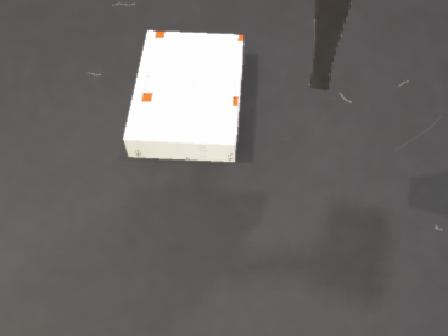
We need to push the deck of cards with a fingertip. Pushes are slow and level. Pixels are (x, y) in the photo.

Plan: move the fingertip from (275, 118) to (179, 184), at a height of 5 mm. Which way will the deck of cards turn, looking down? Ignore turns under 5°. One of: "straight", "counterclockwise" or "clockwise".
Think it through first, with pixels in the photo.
In the photo, it goes mostly left.
The center of mass is at (189, 93).
The push's line passes below the center of mass.
Pushing left, below the center of mass, turns it clockwise.
Answer: clockwise
